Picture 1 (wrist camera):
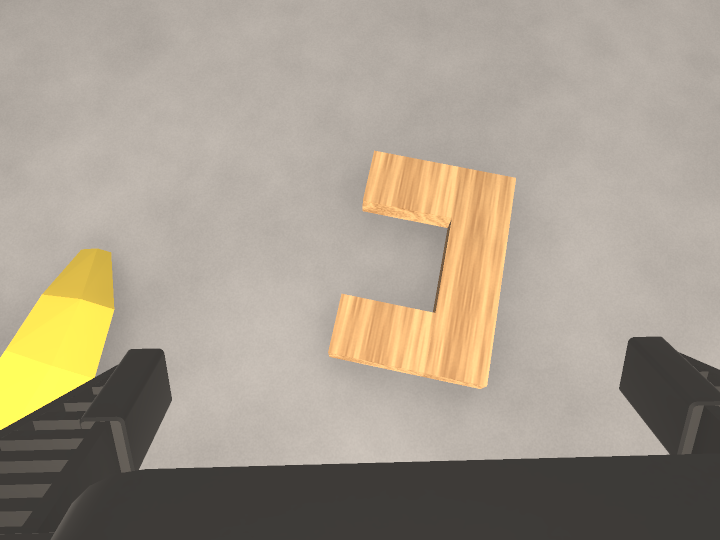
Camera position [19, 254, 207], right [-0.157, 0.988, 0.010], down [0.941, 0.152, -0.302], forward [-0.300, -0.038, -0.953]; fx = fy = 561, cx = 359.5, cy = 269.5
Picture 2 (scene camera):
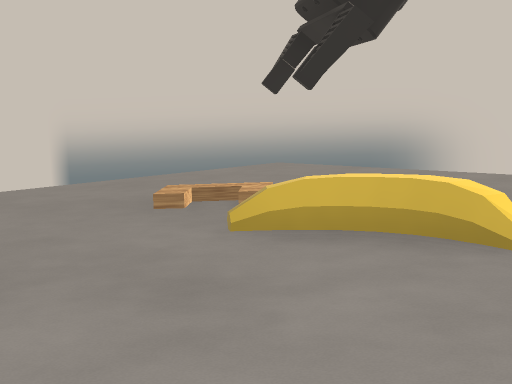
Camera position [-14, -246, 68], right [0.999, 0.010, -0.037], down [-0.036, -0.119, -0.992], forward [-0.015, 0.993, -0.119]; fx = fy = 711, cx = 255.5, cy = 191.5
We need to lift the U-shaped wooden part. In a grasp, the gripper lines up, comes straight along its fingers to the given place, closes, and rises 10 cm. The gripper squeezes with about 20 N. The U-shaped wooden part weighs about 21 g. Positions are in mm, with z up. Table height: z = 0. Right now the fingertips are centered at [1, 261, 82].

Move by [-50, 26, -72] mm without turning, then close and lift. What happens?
It's held firmly, and lifts cleanly.

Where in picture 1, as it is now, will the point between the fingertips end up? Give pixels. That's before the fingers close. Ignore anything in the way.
[470, 271]

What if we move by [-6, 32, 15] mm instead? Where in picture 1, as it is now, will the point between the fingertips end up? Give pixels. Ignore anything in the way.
[567, 356]
